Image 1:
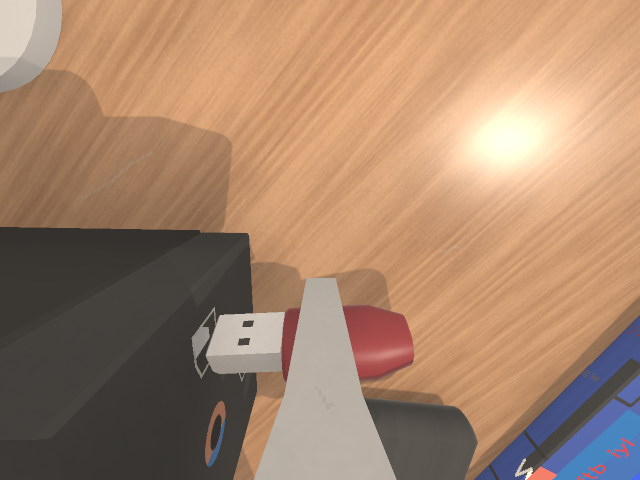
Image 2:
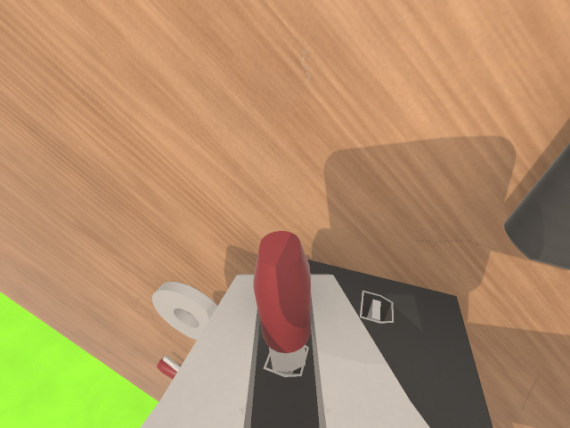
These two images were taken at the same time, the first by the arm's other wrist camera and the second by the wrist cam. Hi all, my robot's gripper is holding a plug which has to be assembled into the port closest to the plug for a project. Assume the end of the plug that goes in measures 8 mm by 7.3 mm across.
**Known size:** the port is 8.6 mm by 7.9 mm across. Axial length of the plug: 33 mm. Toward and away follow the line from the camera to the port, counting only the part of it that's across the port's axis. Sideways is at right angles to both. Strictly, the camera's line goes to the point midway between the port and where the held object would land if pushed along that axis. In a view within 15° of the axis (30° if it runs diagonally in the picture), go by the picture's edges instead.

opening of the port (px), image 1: (206, 343)
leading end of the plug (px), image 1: (217, 347)
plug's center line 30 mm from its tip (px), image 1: (389, 339)
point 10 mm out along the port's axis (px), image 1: (263, 343)
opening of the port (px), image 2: (287, 355)
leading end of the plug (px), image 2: (289, 353)
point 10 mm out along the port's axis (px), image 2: (288, 332)
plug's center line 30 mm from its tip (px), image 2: (280, 260)
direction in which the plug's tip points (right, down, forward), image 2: [0.06, 0.84, 0.55]
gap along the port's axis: 2 mm
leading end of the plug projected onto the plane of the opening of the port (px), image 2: (289, 357)
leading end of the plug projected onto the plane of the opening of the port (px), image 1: (205, 346)

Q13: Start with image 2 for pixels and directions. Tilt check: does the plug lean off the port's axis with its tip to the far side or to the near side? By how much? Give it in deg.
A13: near side, 1.4 degrees

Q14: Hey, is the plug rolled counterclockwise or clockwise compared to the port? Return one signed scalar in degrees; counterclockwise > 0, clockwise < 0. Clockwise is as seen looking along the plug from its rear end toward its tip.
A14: +19.2

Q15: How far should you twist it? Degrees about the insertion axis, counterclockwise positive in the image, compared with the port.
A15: -19.2

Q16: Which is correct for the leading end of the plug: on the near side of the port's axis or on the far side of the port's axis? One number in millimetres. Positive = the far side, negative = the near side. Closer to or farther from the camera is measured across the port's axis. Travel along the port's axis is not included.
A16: -1

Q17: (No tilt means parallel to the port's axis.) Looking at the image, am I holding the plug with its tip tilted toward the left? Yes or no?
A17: No
